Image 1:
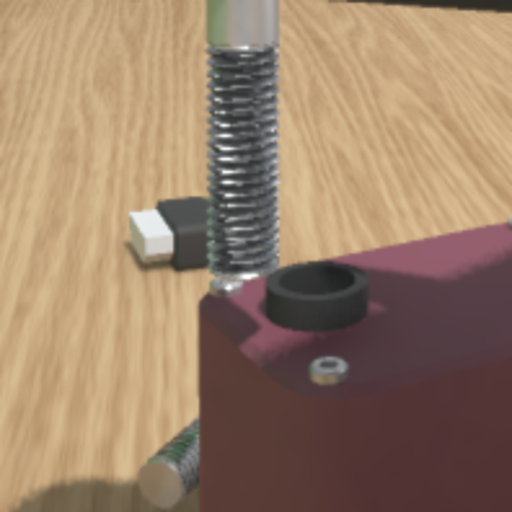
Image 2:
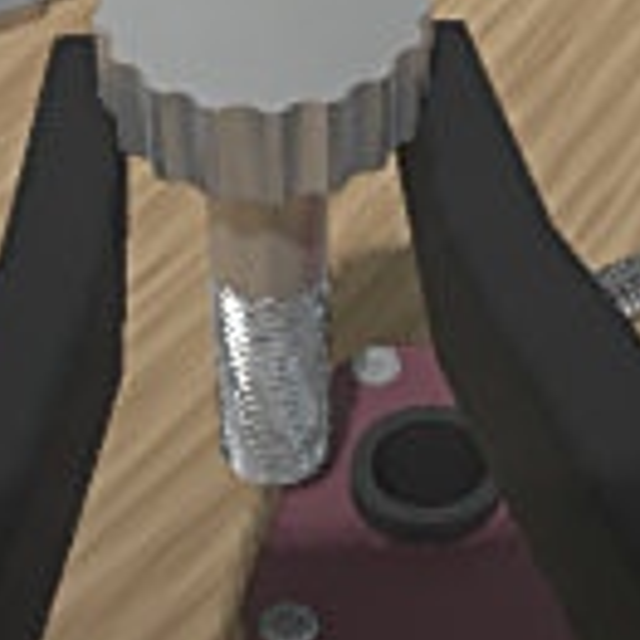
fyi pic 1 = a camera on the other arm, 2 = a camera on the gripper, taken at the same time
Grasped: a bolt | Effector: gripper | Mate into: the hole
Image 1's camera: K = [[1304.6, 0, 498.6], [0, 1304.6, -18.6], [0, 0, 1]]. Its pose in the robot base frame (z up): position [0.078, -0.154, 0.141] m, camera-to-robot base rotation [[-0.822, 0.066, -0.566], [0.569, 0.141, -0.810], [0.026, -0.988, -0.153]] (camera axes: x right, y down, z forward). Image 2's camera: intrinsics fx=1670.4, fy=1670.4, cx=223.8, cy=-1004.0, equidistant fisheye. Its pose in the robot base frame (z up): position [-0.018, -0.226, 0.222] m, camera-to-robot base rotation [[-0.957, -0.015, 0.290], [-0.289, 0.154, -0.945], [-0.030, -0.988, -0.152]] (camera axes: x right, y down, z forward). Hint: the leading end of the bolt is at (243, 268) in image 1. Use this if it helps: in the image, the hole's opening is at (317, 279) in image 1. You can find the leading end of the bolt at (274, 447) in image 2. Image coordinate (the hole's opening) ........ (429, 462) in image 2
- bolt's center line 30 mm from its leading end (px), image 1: (242, 54)
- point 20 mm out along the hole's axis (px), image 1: (318, 148)
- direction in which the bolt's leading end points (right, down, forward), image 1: [-0.03, 0.99, 0.15]
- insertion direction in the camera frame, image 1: [-0.03, 0.99, 0.15]
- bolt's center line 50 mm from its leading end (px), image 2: (265, 120)
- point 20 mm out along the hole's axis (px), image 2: (439, 357)
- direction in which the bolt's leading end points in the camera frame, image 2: [0.03, 0.99, 0.15]
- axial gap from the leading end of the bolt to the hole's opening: 6 mm
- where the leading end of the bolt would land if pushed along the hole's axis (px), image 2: (275, 477)
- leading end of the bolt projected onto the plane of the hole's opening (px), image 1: (244, 310)

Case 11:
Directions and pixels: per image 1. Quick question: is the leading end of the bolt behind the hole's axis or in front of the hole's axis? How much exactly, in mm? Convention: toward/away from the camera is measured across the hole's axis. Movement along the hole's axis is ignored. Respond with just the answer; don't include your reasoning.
in front, 10 mm

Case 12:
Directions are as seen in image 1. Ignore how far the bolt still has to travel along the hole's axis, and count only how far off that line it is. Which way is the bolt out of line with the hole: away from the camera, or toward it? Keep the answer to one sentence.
It is out of line toward the camera.
